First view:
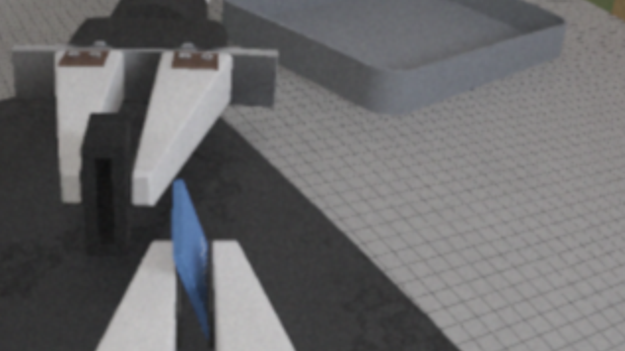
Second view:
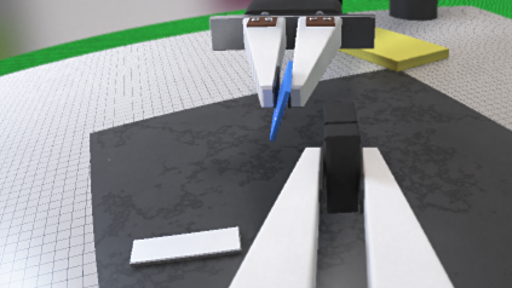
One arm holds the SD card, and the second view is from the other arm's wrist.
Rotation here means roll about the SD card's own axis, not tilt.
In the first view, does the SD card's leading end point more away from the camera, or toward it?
Away
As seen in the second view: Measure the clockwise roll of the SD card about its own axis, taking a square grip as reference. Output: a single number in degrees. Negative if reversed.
+18
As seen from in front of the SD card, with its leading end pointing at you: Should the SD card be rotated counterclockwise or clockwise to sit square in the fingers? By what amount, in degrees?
Counterclockwise, 18 deg
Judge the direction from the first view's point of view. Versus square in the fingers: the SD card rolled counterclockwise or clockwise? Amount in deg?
Counterclockwise, 18 deg
